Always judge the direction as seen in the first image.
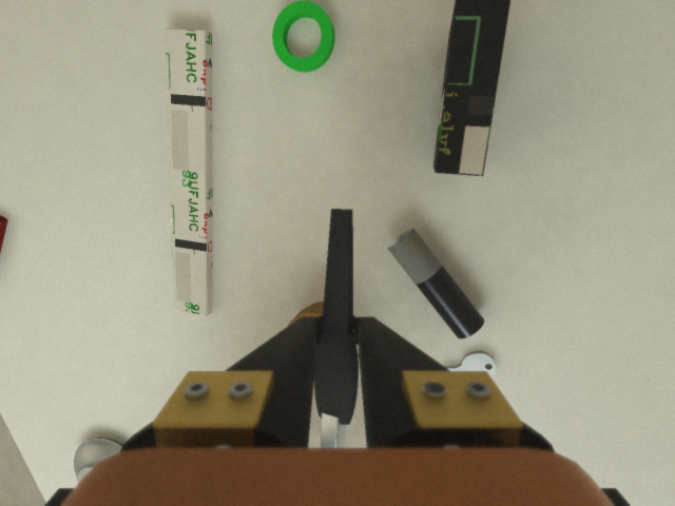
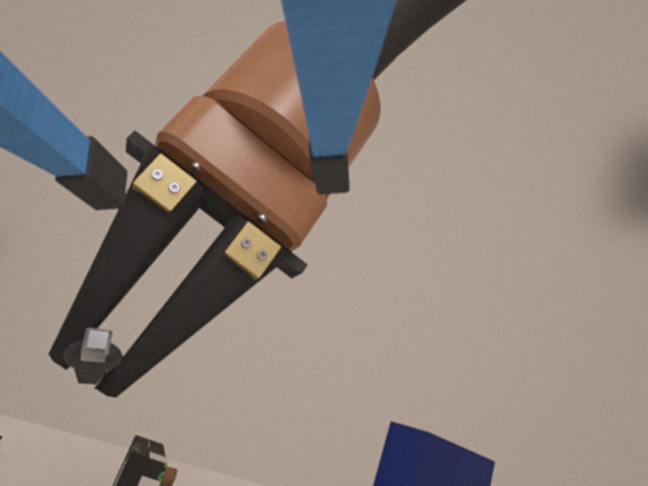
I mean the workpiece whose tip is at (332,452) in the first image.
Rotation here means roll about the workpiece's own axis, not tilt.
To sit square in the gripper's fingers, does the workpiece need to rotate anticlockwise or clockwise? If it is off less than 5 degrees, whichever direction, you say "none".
Anticlockwise
